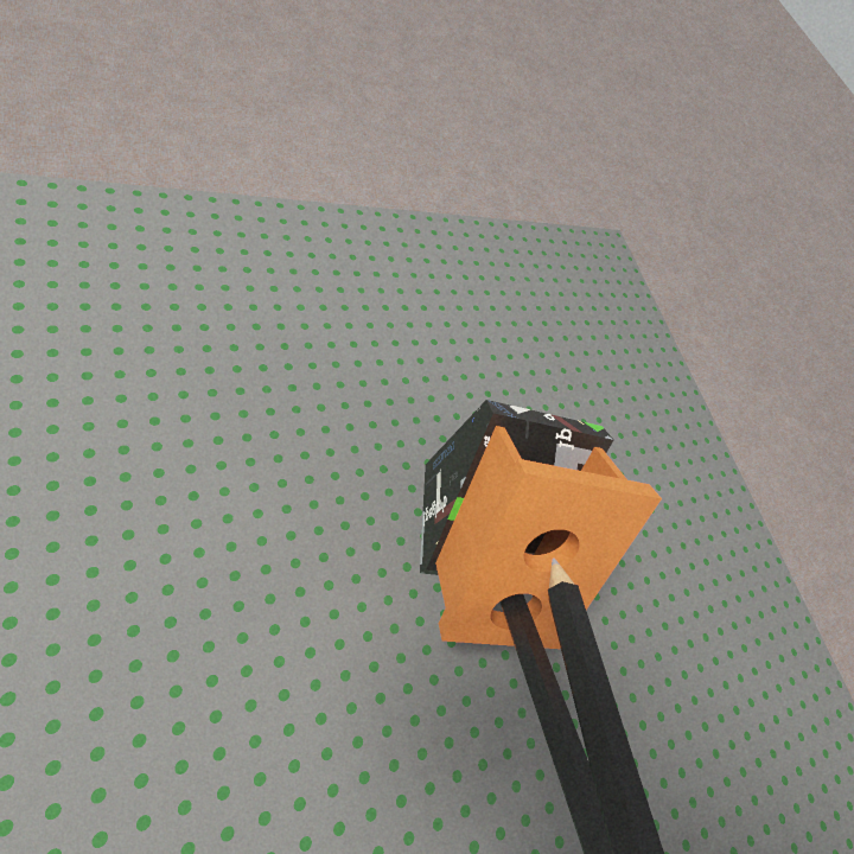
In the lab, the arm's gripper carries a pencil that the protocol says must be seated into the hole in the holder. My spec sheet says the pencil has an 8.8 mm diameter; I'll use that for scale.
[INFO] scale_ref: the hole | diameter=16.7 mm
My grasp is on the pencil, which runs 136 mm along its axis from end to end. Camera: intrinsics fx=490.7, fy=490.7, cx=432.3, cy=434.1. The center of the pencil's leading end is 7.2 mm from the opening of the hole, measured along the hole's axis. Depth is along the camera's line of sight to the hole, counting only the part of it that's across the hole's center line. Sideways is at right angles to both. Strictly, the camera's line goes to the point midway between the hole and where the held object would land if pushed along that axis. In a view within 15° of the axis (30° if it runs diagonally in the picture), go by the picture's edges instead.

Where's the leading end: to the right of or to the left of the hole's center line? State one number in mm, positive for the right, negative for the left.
-0.5
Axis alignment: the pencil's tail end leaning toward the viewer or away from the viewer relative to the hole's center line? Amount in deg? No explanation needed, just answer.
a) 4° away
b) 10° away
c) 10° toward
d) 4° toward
d
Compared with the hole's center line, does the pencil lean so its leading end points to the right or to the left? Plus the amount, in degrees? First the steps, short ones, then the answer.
Leading end at (553, 559)
50 mm back along its center line: (610, 759)
If it were straight, that would be at (650, 757)
The difference has a component of 37.1 px to the left
At about 5.41 px/mm, that's 37.1 / 5.41 = 6.9 mm
Its tail end leans asin(6.9 / 50) = 8° that way, so its leading end points to the right
Final answer: 8° right
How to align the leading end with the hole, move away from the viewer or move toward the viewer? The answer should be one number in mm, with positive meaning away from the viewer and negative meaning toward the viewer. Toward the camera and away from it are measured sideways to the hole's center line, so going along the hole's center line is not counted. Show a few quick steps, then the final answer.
Leading end at (553, 559), hole at (551, 551)
Gap along the axis ≈ 7.2 mm
Pushed straight in, it lands at (544, 540)
Its miss has a component of 12.3 px toward the viewer
Scale that way ≈ 2.36 px/mm
Offset = 12.3 / 2.36 = 5.2 mm
Final answer: 5.2
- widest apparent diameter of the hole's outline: 58 px
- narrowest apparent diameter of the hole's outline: 38 px
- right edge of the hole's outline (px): (578, 539)
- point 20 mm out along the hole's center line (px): (579, 607)
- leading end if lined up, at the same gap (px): (560, 569)
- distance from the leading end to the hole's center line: 5.2 mm
